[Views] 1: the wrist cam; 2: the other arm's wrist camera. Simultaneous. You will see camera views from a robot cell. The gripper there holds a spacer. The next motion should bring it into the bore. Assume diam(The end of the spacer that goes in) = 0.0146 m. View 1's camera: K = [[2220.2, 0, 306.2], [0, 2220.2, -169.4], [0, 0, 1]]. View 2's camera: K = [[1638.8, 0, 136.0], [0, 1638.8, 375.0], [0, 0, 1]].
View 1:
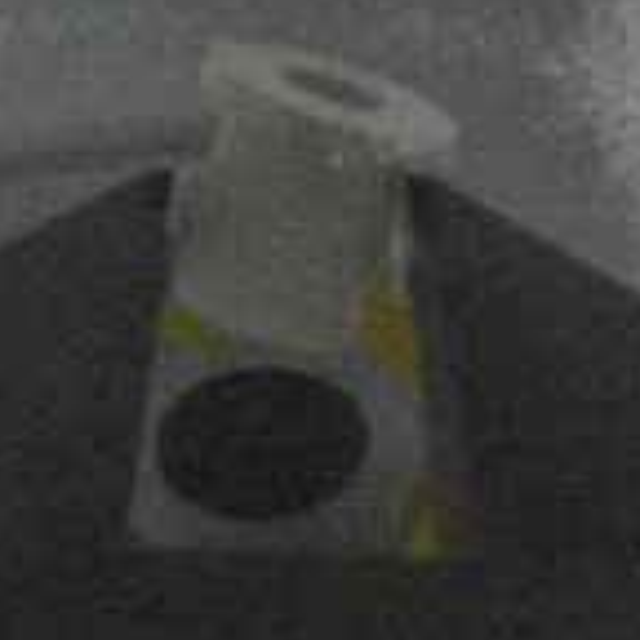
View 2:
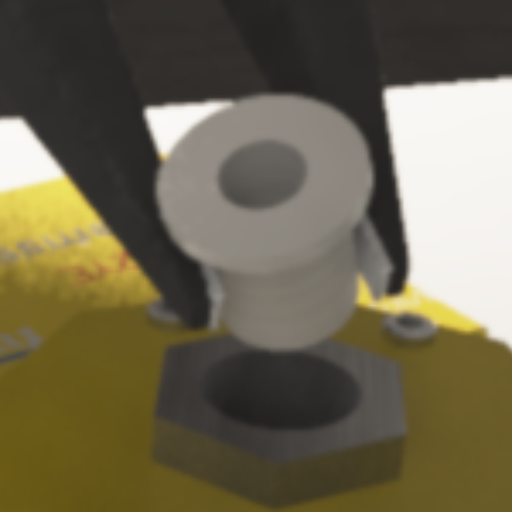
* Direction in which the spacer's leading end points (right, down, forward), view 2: [0.21, 0.56, 0.80]
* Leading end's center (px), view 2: (287, 290)
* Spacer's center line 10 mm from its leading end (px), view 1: (301, 185)

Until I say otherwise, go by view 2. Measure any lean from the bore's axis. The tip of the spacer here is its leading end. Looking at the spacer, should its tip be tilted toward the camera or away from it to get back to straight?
toward

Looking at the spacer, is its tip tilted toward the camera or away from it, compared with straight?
away
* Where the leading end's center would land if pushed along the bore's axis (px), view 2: (279, 395)
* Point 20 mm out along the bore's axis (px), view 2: (295, 214)
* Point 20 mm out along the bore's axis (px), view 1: (247, 237)

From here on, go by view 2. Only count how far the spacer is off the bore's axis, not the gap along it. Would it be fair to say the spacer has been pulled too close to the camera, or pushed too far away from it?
pulled
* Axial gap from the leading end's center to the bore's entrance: 12.3 mm
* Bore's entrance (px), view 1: (260, 440)
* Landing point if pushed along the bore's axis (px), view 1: (269, 428)
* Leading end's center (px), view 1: (261, 307)
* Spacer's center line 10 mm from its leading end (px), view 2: (273, 227)
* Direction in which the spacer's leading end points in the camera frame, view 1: [-0.30, 0.95, 0.12]
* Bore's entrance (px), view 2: (280, 388)

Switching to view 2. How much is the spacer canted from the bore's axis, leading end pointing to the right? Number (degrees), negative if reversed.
10

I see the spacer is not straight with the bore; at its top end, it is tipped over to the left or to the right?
It is tipped to the left.
